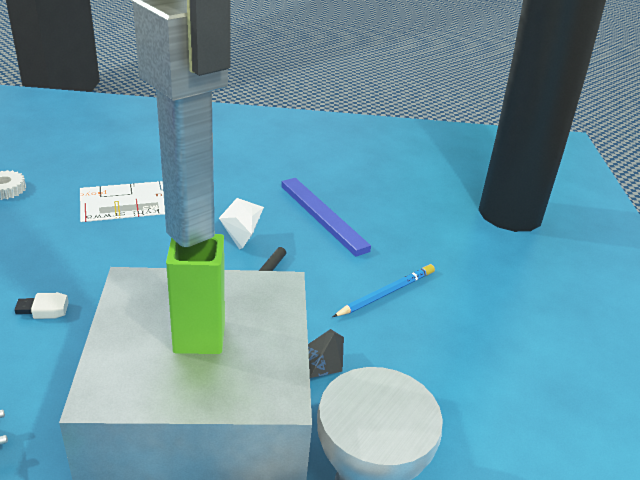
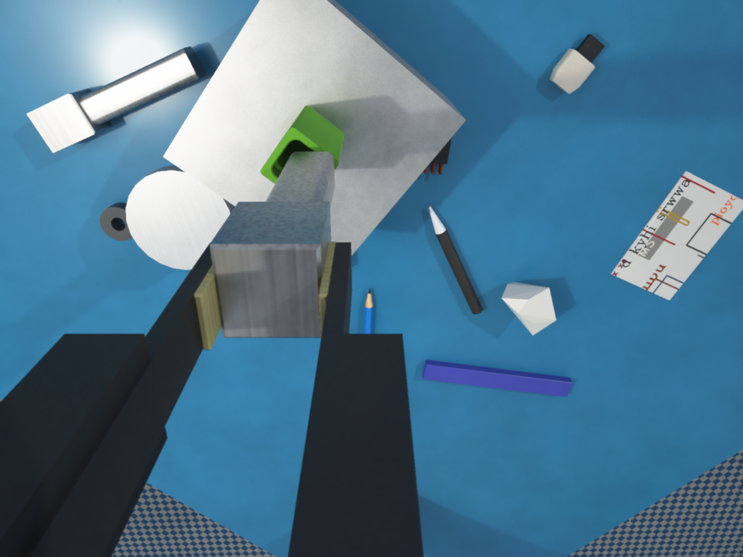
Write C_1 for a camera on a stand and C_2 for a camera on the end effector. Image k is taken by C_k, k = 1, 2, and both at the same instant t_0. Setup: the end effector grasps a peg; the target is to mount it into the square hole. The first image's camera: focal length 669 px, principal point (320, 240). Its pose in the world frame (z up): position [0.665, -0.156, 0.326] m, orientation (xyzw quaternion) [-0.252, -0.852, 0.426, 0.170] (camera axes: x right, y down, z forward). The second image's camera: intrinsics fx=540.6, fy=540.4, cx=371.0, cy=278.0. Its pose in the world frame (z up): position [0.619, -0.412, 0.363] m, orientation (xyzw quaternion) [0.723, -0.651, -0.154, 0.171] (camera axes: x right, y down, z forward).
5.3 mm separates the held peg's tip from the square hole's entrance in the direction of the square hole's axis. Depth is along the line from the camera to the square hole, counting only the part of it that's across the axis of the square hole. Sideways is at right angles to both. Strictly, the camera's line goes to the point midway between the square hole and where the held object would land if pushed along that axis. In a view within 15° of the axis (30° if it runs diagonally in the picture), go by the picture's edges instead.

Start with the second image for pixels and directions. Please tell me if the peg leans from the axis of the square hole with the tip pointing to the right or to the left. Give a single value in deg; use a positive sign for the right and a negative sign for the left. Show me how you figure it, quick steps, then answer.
Tip at (312, 173)
50 mm back along its center line: (297, 214)
If it were straight, that would be at (297, 214)
The difference has a component of 0.0 px to the left
At about 3.05 px/mm, that's 0.0 / 3.05 = 0.0 mm
Its rear end leans asin(0.0 / 50) = 0° that way
Answer: 0
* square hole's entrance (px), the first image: (195, 248)
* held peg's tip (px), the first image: (190, 232)
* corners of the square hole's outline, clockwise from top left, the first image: (178, 236), (217, 237), (214, 261), (173, 260)
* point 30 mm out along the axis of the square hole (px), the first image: (193, 194)
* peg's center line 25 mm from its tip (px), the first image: (188, 187)
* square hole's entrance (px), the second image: (299, 167)
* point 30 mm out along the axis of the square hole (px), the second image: (289, 188)
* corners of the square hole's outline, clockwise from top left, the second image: (293, 136), (330, 164), (304, 197), (268, 171)
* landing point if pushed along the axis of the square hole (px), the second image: (313, 170)
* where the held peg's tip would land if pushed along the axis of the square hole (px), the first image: (190, 241)
